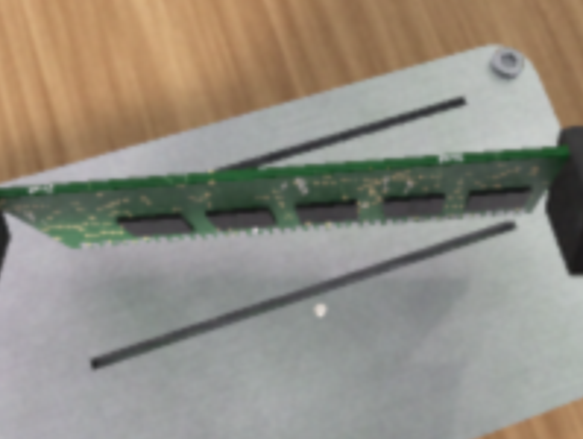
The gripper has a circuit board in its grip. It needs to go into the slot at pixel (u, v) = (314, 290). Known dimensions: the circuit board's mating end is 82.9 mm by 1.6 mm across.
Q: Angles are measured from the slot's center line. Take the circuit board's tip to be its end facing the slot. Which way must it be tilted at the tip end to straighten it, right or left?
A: left
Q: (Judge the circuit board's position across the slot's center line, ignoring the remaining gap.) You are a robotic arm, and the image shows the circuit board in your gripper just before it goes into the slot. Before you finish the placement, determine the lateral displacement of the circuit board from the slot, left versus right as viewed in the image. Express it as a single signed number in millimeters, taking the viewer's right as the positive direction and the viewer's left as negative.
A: -2.4 mm
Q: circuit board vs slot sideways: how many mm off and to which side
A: 2.4 mm, left
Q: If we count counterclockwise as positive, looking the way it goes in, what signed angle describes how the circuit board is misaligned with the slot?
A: -15.0°
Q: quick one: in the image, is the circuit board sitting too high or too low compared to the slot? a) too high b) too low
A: a
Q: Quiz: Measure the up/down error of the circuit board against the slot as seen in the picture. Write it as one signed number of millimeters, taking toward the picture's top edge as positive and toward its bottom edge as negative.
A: +9.5 mm
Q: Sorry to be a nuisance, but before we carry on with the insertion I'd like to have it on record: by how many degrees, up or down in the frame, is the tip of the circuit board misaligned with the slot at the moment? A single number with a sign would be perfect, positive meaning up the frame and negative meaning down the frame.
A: +2.9°
